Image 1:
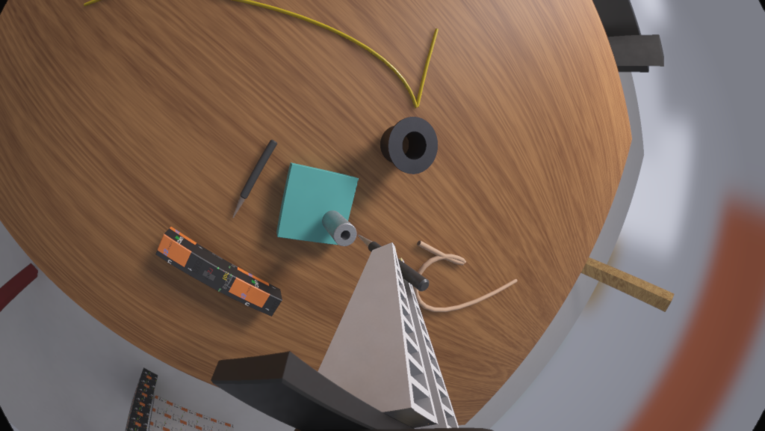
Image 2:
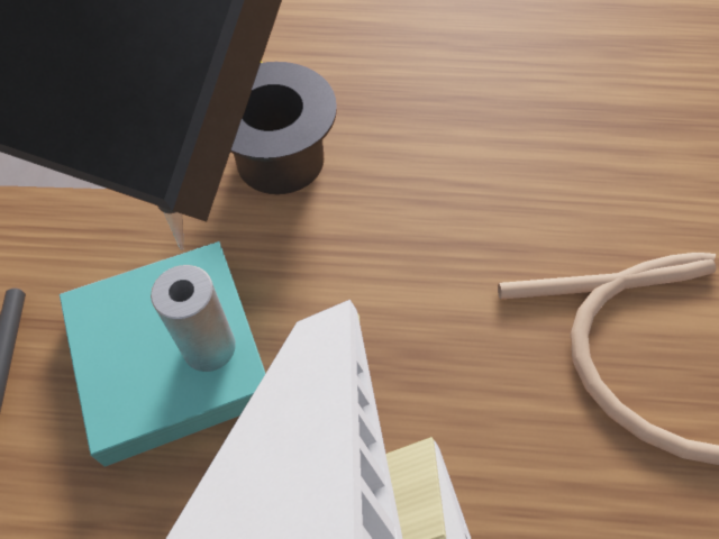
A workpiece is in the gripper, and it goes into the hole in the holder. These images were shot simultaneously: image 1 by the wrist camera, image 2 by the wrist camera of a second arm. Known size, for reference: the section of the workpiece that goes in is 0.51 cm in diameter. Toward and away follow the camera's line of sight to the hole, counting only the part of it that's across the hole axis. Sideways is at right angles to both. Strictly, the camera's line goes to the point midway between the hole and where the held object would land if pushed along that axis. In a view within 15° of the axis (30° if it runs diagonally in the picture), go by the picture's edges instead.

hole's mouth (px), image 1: (345, 235)
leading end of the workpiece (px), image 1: (358, 235)
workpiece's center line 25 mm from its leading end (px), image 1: (376, 249)
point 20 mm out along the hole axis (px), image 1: (354, 245)
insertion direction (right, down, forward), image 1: [-0.43, -0.24, 0.87]
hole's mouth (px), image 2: (181, 290)
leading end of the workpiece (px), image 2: (182, 249)
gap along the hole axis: 12 mm
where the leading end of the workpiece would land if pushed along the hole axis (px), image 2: (192, 272)
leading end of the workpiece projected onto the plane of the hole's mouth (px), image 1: (352, 229)
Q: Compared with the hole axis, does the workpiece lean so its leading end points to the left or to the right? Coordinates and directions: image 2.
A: left
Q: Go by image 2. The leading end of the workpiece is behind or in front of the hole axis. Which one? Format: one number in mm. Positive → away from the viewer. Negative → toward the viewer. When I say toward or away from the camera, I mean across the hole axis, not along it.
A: +4
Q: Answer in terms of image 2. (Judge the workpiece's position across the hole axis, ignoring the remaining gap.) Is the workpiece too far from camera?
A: Yes
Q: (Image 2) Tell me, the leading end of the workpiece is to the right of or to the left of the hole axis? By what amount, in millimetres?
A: 5 mm right
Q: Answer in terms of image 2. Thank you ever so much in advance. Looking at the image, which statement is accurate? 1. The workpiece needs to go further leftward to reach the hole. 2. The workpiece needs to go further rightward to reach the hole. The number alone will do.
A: 1
